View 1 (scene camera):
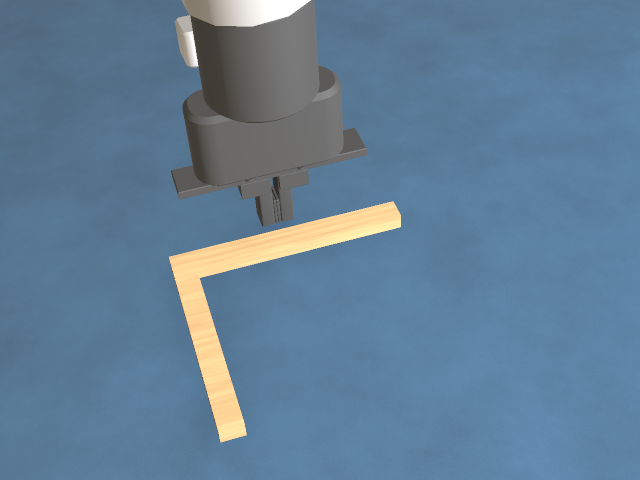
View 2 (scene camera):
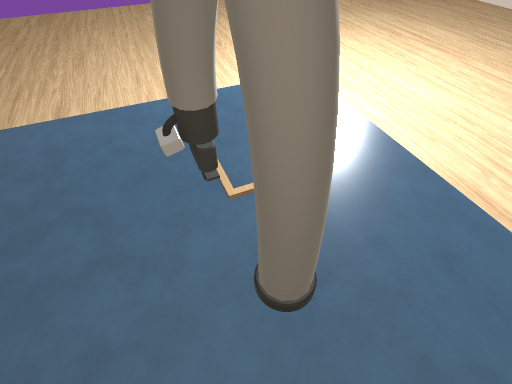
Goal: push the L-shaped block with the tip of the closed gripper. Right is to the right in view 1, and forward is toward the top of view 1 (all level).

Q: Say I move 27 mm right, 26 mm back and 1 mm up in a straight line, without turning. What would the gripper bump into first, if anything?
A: The L-shaped block
